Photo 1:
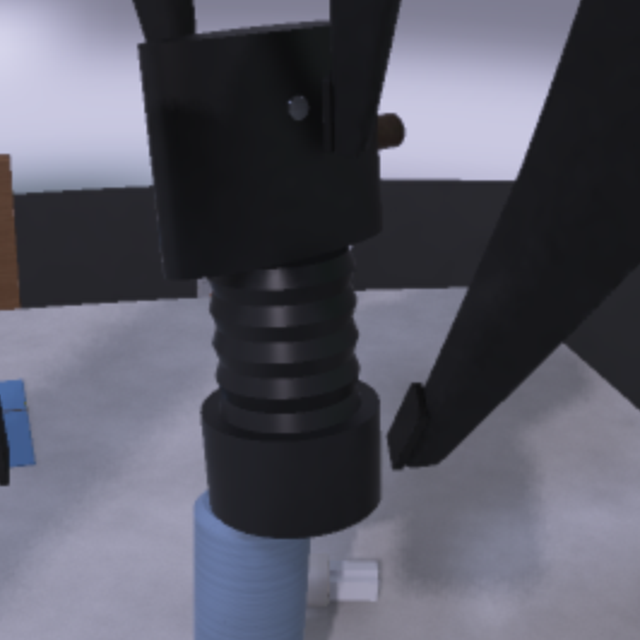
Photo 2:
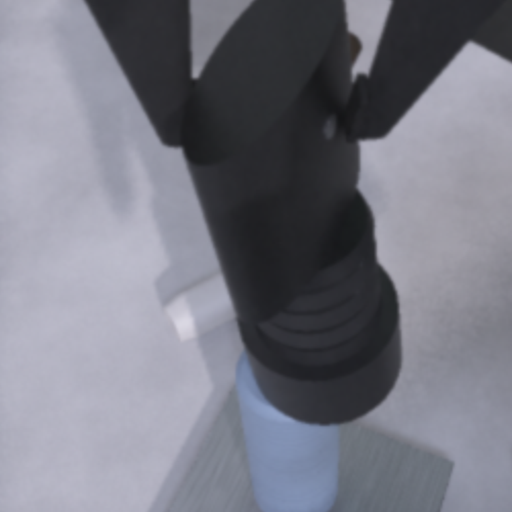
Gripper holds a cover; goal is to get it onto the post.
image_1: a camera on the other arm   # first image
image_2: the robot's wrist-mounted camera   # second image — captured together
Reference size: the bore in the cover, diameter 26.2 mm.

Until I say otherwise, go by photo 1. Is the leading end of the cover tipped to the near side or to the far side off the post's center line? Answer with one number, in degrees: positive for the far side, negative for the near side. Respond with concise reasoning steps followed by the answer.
Leading end at (295, 496)
50 mm back along its center line: (280, 266)
If it were straight, that would be at (305, 268)
The difference has a component of 2.2 px to the far side
At about 1.57 px/mm, that's 2.2 / 1.57 = 1.4 mm
Its rear end leans asin(1.4 / 50) = 2° that way, so its leading end points to the near side
Answer: -2
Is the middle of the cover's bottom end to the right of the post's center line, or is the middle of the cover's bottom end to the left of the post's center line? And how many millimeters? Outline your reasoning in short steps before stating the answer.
Leading end at (295, 496), post at (253, 500)
Gap along the axis ≈ 3.5 mm
Pushed straight on, it lands at (294, 510)
Its miss has a component of 42.1 px right
Scale that way ≈ 4.68 px/mm
Offset = 42.1 / 4.68 = 9.0 mm
Answer: right, 9.0 mm
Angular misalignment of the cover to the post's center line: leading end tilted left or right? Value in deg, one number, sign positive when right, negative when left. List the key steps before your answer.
Leading end at (295, 496)
50 mm back along its center line: (280, 266)
If it were straight, that would be at (305, 268)
The difference has a component of 24.5 px left
At about 5.23 px/mm, that's 24.5 / 5.23 = 4.7 mm
Its rear end leans asin(4.7 / 50) = 5° that way, so its leading end points right
Answer: 5
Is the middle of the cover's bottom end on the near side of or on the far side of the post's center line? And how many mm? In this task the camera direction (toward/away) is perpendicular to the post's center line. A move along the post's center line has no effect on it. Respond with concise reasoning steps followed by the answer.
Photo 1: leading end at (295, 496), post at (253, 500)
Photo 2: leading end at (326, 355), post at (287, 368)
Let g be the gap along the axis, d the offset away from photo 1's camera, and s the offset to the right in photo 1
s ≈ 9.0 mm
In photo 1 it looks 1.2 mm out along the axis: 0.87 g + 0.5 d - 0.01 s = 1.2
In photo 2 it looks 2.5 mm out along the axis: 0.5 g + 0.77 d + 0.39 s = 2.5
Solving: g = 3.6 mm, d = -3.6 mm
Answer: near side, 3.6 mm
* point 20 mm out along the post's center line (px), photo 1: (255, 416)
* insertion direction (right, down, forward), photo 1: [0.01, 0.86, 0.51]
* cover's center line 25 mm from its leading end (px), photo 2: (315, 298)
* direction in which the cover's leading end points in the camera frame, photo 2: [0.16, 0.66, 0.73]
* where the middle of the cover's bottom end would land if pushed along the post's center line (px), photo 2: (326, 362)
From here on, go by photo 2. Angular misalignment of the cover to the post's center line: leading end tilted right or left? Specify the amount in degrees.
right, 5°
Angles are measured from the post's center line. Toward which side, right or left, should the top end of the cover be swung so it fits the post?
right
